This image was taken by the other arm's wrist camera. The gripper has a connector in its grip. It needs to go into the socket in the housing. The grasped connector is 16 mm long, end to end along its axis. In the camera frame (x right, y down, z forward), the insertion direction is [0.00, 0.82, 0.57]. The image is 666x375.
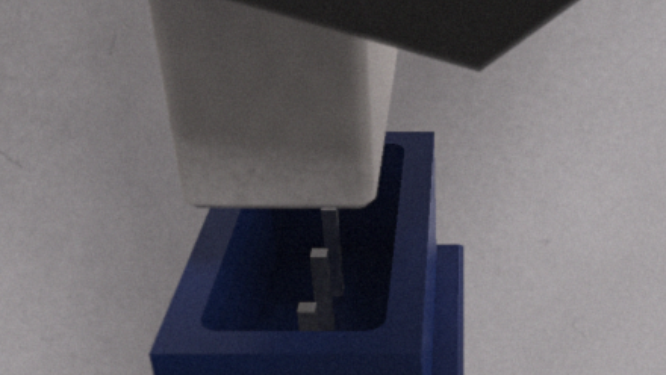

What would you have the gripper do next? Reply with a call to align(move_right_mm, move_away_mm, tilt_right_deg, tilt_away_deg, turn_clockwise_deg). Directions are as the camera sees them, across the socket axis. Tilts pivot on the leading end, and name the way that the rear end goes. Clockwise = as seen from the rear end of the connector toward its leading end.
align(0.0, 0.0, 0, 0, 0)

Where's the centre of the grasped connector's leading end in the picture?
(306, 118)

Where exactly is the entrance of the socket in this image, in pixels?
(316, 223)

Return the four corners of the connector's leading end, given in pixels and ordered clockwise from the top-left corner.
(256, 48), (398, 48), (374, 212), (180, 212)

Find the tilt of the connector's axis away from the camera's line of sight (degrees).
66

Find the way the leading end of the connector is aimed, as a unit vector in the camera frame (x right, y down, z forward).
[0.00, 0.82, 0.57]

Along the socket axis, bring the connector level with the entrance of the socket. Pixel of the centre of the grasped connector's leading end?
(316, 223)
